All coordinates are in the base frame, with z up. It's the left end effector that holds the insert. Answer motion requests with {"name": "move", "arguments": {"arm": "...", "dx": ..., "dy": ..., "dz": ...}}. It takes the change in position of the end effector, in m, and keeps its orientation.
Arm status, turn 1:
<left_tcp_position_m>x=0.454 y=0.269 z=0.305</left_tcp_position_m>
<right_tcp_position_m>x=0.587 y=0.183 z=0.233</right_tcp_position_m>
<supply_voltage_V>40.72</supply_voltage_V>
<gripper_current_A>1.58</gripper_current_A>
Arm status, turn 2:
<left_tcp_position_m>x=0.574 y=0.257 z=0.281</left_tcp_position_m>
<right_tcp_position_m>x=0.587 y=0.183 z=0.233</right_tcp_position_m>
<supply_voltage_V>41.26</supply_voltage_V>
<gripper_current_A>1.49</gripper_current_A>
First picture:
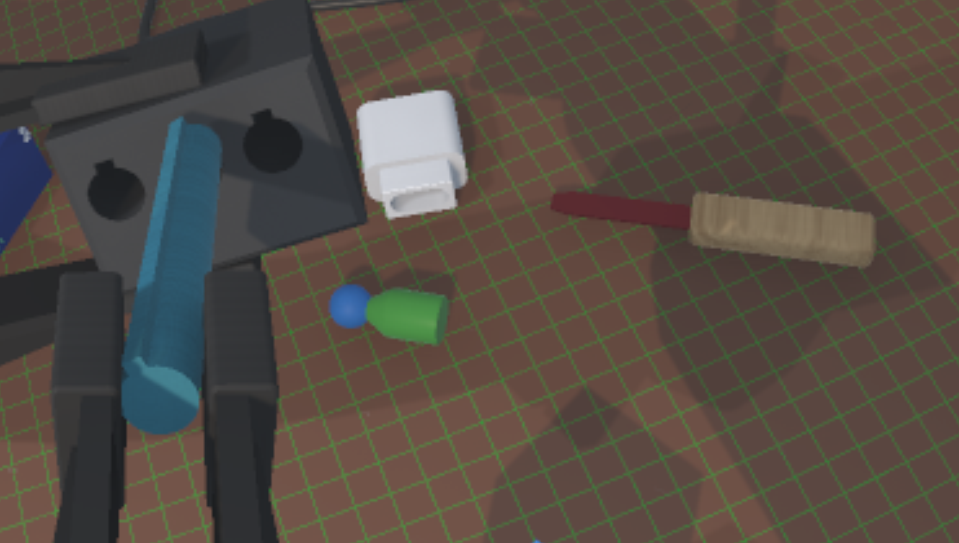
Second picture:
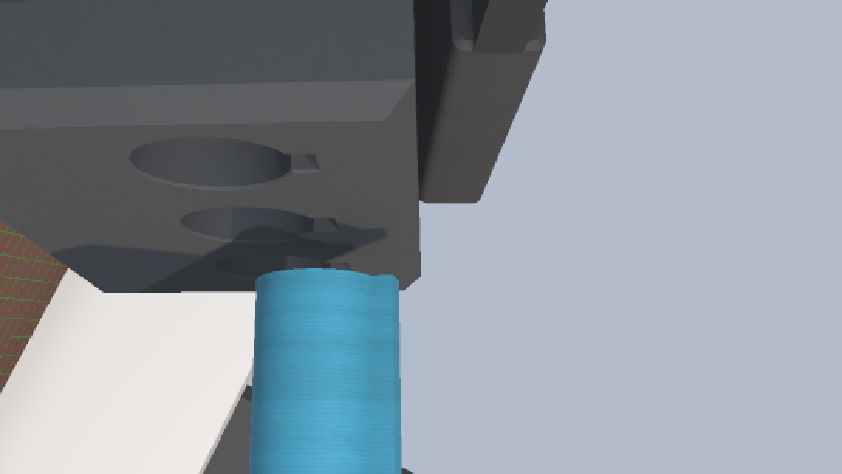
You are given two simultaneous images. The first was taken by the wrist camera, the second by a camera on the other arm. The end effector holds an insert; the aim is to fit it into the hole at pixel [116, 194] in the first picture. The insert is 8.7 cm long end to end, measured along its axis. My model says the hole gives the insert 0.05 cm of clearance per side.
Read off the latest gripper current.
1.49 A
